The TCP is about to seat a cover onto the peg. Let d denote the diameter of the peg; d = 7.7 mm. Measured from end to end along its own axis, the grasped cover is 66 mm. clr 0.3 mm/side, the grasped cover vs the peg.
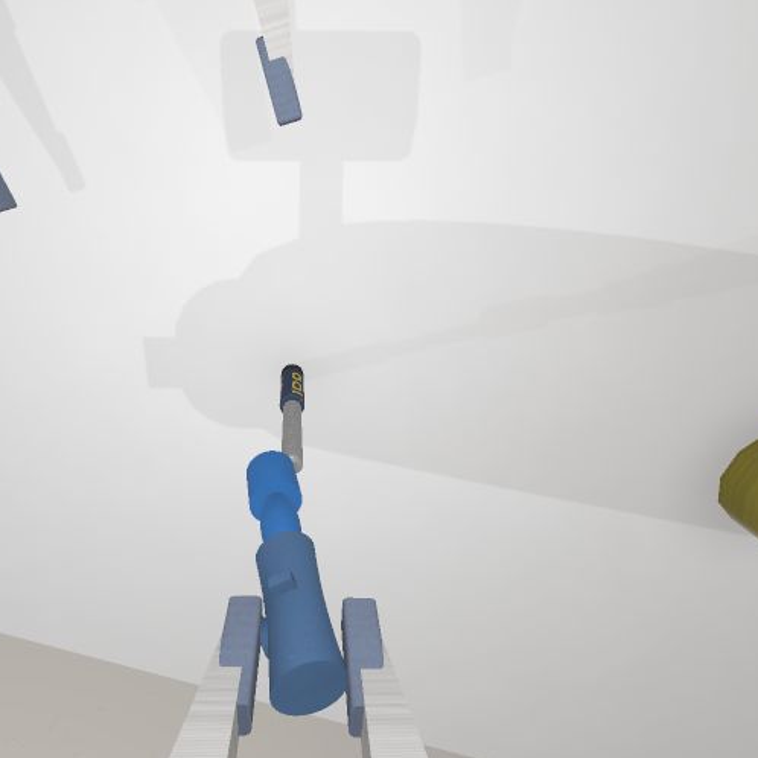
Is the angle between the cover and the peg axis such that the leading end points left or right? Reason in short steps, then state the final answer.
Leading end at [270, 470]
50 mm back along its center line: [295, 609]
If it were straight, that would be at [258, 609]
The difference has a component of 36.6 px right
At about 4.45 px/mm, that's 36.6 / 4.45 = 8.2 mm
Its back end leans asin(8.2 / 50) = 9° that way, so its leading end points left
Final answer: Left
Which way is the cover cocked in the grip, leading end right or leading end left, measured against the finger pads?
Left
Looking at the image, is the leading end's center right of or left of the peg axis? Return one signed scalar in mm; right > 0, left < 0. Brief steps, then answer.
Leading end at [270, 470], peg at [292, 467]
Gap along the axis ≈ 1.4 mm
Pushed straight on, it lands at [270, 467]
Its miss has a component of 21.4 px left
Scale that way ≈ 2.94 px/mm
Offset = 21.4 / 2.94 = 7.3 mm
Final answer: -7.3
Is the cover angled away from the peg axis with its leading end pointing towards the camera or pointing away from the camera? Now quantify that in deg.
Towards, 1°
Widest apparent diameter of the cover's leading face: 48 px
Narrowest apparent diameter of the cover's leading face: 39 px
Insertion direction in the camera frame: [-0.04, -0.33, 0.94]
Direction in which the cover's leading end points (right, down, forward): [-0.20, -0.35, 0.92]
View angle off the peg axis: 36°
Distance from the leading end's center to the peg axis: 7.3 mm
